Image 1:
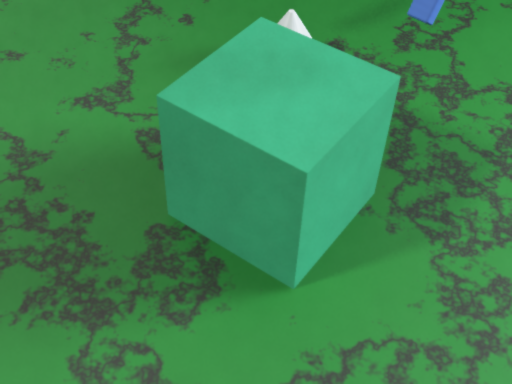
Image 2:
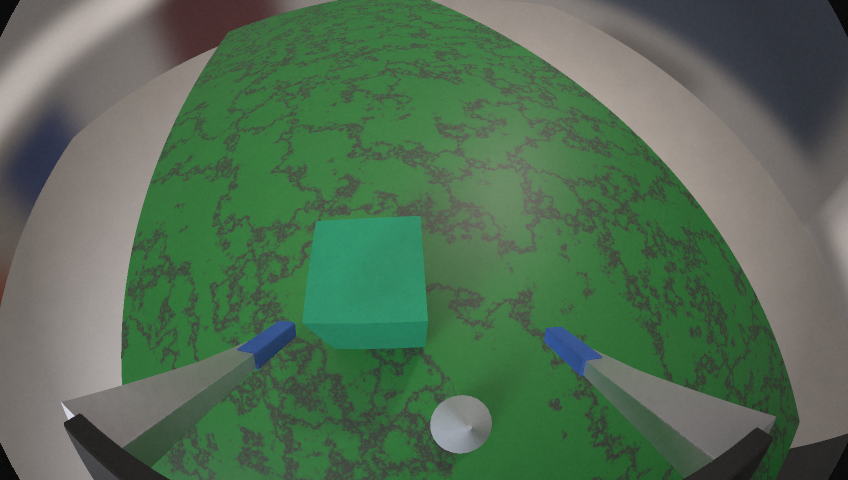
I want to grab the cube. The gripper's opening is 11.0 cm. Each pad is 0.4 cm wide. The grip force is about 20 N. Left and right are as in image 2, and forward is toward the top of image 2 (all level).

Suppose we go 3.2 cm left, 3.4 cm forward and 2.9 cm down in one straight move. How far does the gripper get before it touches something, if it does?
All the way
